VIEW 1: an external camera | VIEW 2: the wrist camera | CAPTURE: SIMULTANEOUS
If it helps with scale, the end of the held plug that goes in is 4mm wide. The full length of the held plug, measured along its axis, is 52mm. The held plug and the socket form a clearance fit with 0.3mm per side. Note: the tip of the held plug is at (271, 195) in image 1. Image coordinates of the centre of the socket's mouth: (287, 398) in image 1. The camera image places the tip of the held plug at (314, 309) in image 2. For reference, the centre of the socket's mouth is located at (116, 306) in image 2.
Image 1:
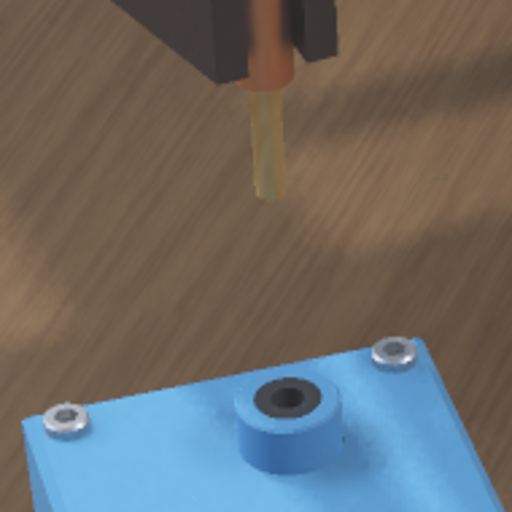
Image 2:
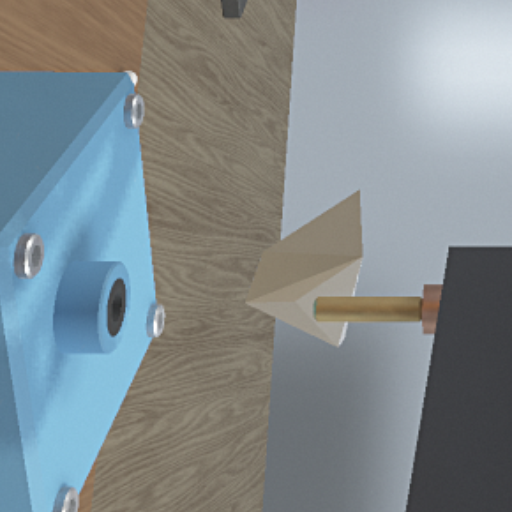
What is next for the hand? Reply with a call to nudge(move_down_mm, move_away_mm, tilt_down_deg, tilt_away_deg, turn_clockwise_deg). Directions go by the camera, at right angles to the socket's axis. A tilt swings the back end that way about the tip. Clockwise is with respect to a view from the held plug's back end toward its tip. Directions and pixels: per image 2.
nudge(0.0, 0.0, 1, 0, 0)
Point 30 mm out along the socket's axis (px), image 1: (273, 212)
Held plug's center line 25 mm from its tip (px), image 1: (260, 26)
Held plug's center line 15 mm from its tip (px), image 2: (405, 309)
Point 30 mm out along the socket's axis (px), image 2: (299, 308)
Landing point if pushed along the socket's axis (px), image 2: (116, 307)
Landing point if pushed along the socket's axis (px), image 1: (287, 398)
